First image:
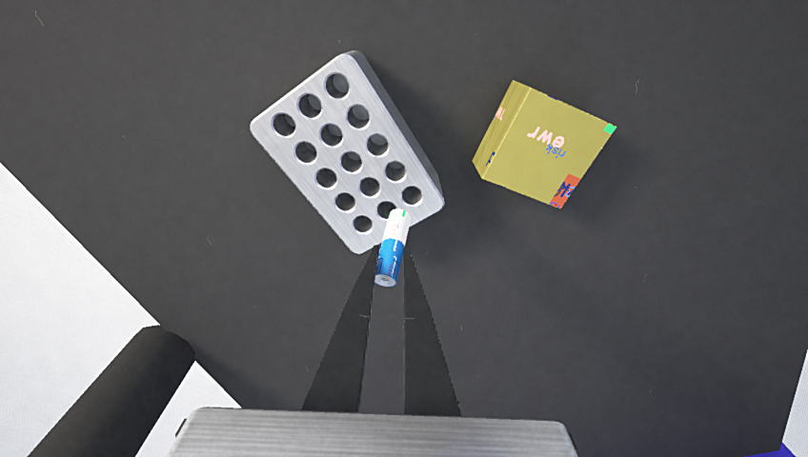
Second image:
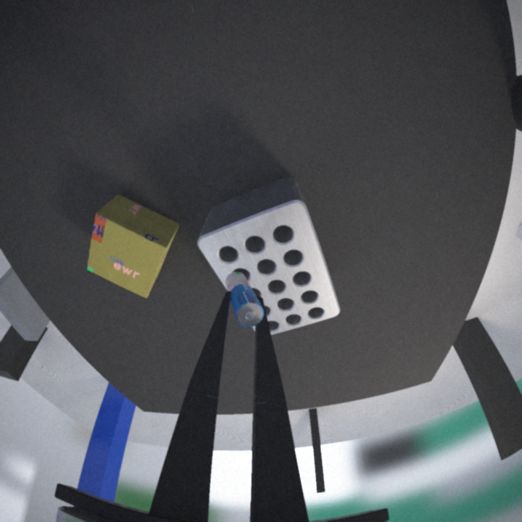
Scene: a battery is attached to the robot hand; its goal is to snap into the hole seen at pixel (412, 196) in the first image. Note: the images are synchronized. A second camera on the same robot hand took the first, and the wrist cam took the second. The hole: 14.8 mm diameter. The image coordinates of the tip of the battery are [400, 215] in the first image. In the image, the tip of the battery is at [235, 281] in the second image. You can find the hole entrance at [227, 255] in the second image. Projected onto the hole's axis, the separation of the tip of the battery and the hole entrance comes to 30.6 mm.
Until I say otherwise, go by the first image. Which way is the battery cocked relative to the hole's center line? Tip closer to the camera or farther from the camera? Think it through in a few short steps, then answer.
Tip at [400, 215]
50 mm back along its center line: [384, 280]
If it were straight, that would be at [399, 258]
The difference has a component of 26.4 px farther from the camera
At about 1.46 px/mm, that's 26.4 / 1.46 = 18.1 mm
Its rear end leans asin(18.1 / 50) = 21° that way, so its tip points closer to the camera
Answer: Closer

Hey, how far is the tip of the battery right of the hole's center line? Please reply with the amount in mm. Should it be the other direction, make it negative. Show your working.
Tip at [400, 215], hole at [412, 196]
Gap along the axis ≈ 30.6 mm
Pushed straight in, it lands at [400, 197]
Its miss has a component of 11.4 px left
Scale that way ≈ 1.35 px/mm
Offset = 11.4 / 1.35 = 8.4 mm
Answer: -8.4

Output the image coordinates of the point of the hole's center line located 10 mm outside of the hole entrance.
[412, 202]

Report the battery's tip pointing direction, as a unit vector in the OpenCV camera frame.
[0.18, -0.77, 0.62]

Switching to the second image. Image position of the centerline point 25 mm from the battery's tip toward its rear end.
[241, 295]

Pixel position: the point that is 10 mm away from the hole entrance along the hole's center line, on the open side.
[226, 262]

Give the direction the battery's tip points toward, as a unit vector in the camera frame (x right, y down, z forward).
[-0.24, -0.27, 0.93]

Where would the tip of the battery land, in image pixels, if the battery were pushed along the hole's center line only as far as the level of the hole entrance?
[238, 256]
